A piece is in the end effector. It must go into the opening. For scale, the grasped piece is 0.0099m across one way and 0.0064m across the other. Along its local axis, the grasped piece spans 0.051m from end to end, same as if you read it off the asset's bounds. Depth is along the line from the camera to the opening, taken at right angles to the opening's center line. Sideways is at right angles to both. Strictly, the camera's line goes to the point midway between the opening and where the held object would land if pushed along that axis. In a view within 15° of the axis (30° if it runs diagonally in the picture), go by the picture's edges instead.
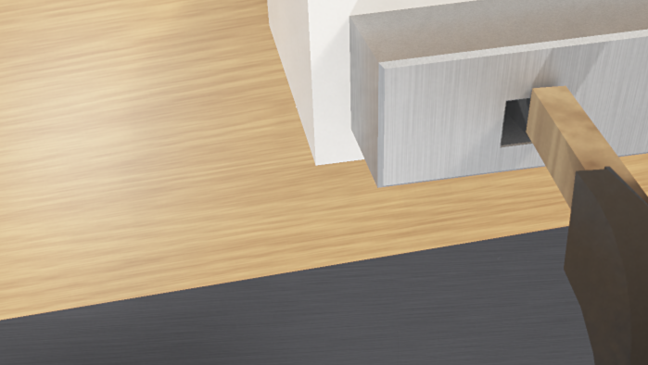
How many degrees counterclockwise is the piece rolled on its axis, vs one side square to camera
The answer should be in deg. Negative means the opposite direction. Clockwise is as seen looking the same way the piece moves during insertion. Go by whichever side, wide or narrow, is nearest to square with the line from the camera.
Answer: -34
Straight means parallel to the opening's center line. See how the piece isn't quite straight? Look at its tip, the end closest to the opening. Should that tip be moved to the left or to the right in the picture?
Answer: Left
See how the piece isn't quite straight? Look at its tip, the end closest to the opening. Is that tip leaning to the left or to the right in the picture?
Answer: Right
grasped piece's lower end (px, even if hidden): (544, 107)
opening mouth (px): (520, 122)
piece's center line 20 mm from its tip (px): (579, 160)
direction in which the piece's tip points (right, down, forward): [0.03, -0.59, 0.81]
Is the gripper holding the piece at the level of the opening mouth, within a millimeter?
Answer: yes
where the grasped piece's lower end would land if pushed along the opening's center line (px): (543, 106)
